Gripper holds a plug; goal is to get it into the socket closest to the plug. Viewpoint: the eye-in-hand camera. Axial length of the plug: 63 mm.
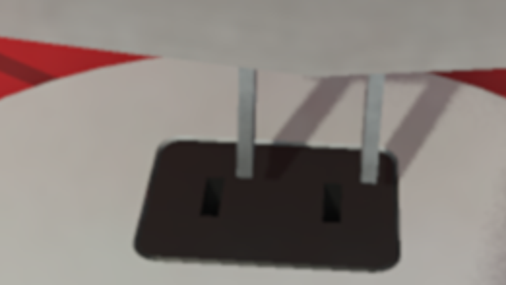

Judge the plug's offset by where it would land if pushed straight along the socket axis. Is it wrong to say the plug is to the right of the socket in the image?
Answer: No
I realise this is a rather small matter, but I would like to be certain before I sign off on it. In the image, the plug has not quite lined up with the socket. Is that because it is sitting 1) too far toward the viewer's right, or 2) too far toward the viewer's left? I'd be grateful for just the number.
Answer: 1
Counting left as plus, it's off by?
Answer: -3.5 mm
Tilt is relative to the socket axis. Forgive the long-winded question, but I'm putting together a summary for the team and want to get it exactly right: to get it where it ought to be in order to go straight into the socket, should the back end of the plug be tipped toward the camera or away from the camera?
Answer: Away
